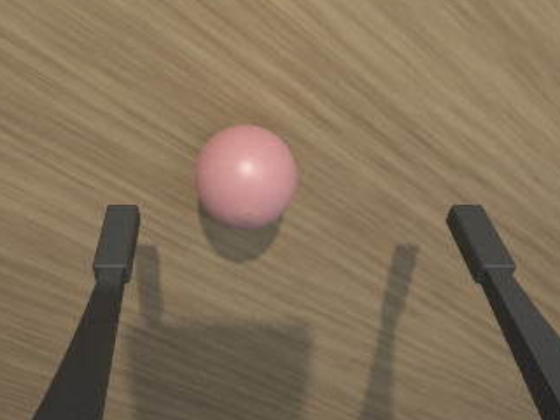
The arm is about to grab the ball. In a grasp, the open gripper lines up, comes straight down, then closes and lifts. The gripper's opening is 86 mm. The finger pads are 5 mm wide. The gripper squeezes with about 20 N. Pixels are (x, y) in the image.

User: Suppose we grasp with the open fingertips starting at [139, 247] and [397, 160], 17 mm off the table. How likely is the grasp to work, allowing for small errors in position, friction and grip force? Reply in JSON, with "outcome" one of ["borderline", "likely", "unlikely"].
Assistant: {"outcome": "borderline"}
